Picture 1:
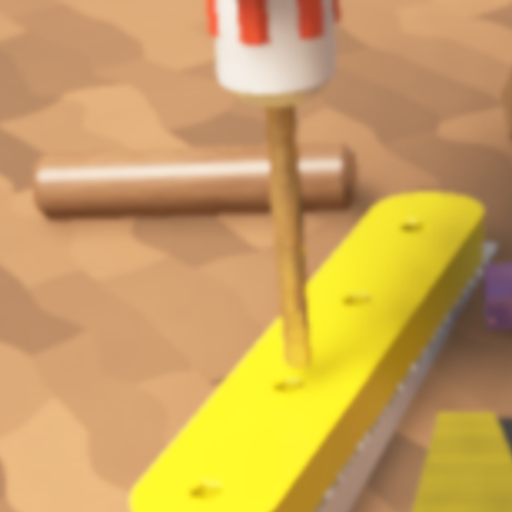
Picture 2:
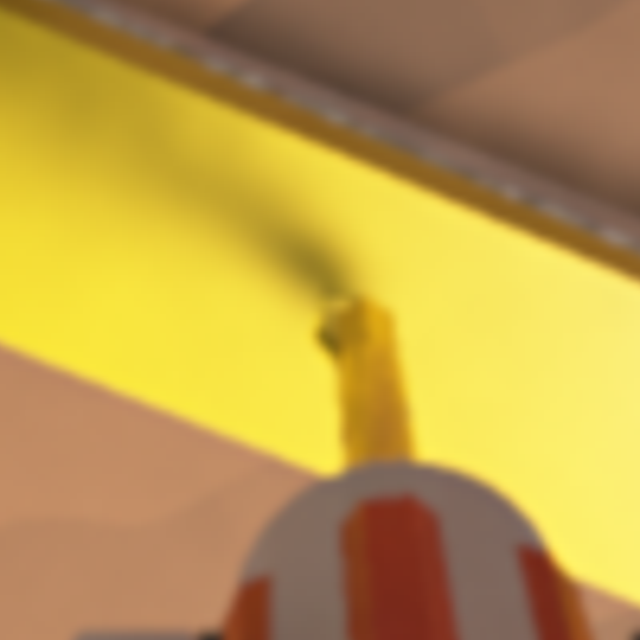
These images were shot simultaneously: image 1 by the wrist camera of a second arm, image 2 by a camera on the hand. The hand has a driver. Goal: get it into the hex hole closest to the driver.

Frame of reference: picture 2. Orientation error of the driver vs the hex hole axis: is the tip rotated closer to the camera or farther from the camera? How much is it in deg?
0 degrees
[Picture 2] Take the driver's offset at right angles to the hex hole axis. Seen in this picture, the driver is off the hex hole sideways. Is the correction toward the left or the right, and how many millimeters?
Toward the left, 1.0 mm
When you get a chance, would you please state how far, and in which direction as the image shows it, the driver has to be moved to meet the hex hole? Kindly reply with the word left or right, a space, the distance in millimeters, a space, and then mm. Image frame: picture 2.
left 1.0 mm
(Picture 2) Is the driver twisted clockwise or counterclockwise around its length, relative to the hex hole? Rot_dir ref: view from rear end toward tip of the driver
counterclockwise
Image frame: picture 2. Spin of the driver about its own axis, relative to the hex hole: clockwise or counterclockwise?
counterclockwise
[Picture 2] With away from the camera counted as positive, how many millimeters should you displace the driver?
1.8 mm
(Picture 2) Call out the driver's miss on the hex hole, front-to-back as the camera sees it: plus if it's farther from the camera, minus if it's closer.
-1.8 mm
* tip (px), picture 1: [298, 363]
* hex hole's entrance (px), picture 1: [287, 386]
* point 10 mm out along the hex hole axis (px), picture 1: [283, 329]
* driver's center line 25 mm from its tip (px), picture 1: [287, 215]
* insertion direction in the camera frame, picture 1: [0.07, 0.88, 0.48]
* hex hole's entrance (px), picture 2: [350, 332]
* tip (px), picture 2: [364, 325]
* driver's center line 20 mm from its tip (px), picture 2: [376, 429]
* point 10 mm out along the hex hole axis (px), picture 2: [355, 380]
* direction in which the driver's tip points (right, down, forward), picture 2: [0.00, -0.41, 0.91]
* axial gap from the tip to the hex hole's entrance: 4.1 mm
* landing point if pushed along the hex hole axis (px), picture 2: [362, 306]
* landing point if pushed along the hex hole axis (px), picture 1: [299, 387]
